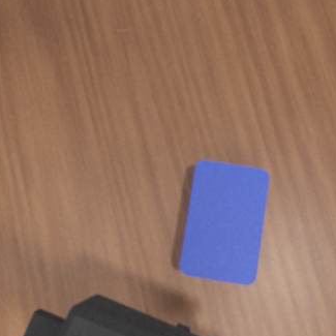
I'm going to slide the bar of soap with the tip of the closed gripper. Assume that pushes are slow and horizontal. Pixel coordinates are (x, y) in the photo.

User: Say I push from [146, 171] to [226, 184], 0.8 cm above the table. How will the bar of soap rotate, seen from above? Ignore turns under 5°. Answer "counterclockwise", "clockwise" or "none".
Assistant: clockwise
